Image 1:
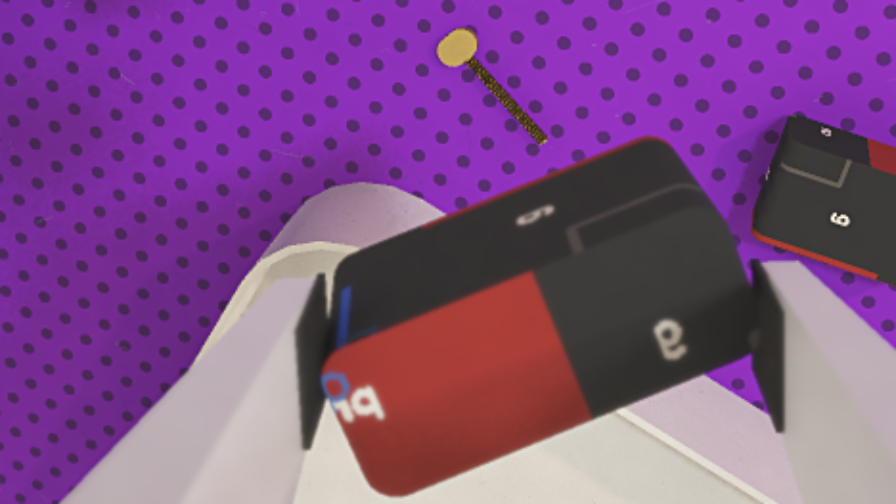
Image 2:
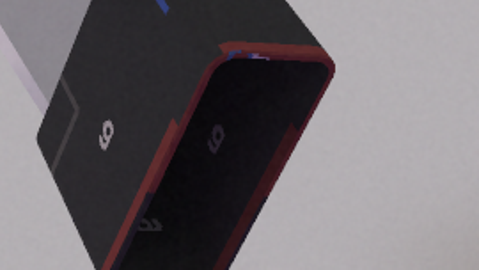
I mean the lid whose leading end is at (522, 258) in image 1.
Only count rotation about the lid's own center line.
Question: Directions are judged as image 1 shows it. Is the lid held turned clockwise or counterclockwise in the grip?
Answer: Counterclockwise
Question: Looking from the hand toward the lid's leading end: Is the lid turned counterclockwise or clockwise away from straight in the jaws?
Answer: Counterclockwise
